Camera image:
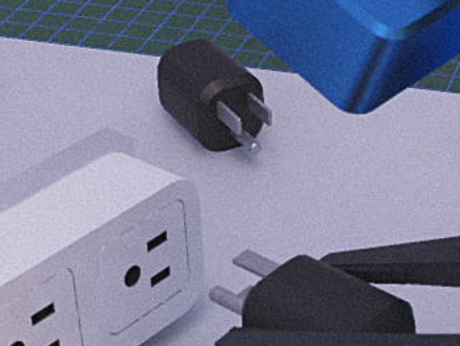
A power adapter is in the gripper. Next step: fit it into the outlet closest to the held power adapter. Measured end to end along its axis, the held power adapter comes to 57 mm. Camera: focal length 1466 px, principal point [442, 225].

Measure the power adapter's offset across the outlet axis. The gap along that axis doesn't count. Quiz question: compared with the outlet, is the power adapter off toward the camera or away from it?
Toward it

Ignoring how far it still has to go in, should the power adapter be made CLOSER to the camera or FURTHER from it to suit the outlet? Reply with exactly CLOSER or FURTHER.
FURTHER

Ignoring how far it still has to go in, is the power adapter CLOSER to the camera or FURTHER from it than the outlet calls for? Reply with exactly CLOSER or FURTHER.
CLOSER

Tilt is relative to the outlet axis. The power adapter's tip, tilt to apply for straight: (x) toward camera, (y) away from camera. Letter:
x

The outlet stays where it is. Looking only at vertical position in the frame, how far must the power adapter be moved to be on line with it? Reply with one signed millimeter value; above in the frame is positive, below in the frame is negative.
-6 mm

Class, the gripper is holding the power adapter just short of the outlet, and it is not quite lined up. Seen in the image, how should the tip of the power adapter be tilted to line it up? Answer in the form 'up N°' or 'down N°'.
down 2°

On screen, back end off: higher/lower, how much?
Lower, 2°

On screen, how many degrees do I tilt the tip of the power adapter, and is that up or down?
2°, down
